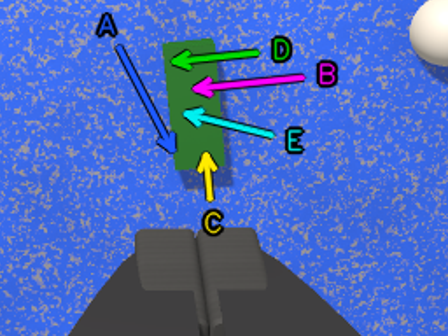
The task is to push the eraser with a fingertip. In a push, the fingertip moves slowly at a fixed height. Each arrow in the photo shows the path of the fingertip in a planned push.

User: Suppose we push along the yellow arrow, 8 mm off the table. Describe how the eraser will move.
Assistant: It slides along with almost no turn.
